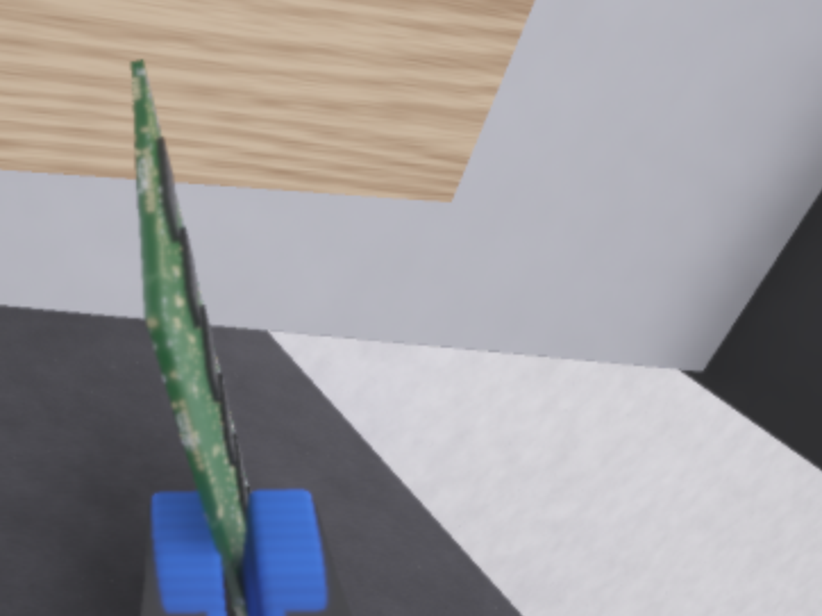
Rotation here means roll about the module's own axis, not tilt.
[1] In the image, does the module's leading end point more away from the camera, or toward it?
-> Away
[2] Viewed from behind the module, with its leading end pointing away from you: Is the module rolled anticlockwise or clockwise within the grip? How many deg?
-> 12.3° anticlockwise
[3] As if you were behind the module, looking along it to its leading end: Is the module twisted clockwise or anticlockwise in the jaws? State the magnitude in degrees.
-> 12.3° anticlockwise
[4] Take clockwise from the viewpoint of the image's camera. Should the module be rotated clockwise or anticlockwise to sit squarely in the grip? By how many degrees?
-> 12.3° clockwise
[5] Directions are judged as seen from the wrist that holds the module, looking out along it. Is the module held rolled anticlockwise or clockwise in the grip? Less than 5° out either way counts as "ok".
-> Anticlockwise
